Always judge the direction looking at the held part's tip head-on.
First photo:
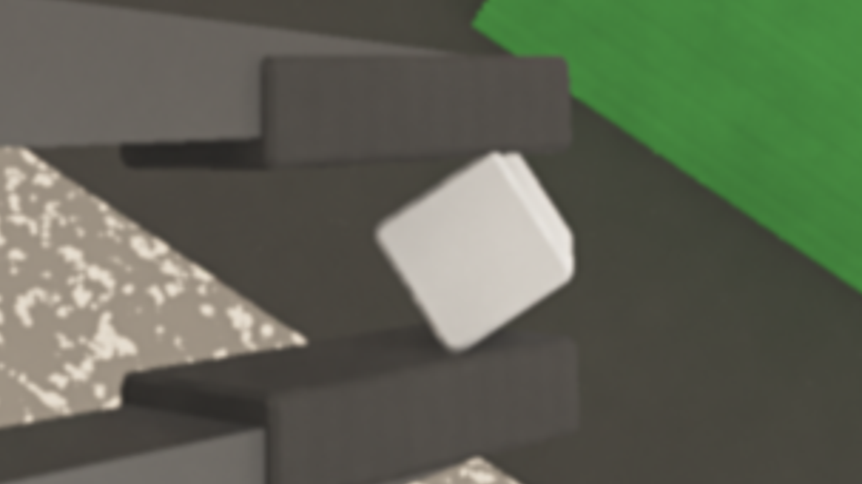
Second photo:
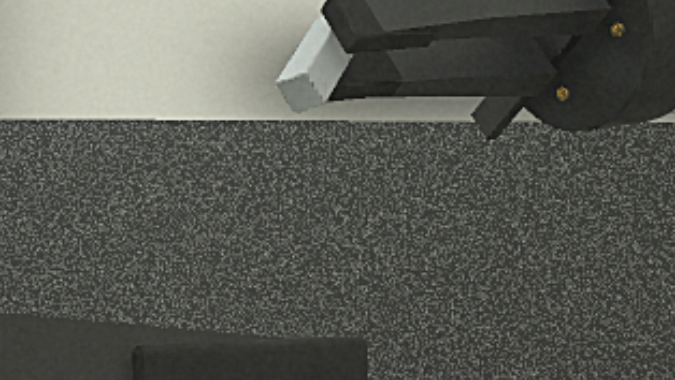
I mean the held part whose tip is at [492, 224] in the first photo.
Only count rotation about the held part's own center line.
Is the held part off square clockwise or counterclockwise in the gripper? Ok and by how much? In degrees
32 degrees clockwise
